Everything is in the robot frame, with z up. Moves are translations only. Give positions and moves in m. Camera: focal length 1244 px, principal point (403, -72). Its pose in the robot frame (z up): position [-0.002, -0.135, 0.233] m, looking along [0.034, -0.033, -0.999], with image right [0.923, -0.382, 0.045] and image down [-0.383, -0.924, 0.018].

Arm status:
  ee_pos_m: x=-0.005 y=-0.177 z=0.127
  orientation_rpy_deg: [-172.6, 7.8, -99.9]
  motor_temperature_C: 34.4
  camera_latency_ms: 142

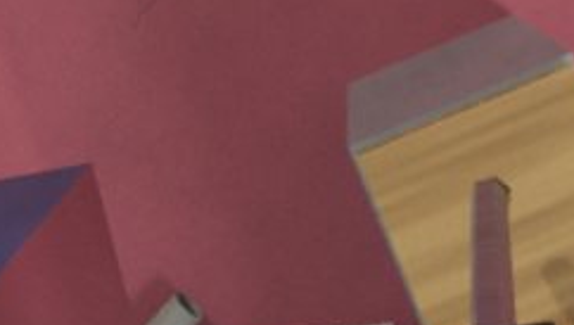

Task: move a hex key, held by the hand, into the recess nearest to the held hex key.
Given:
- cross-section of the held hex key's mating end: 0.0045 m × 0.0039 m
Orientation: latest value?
[-172.6, 7.8, -99.9]
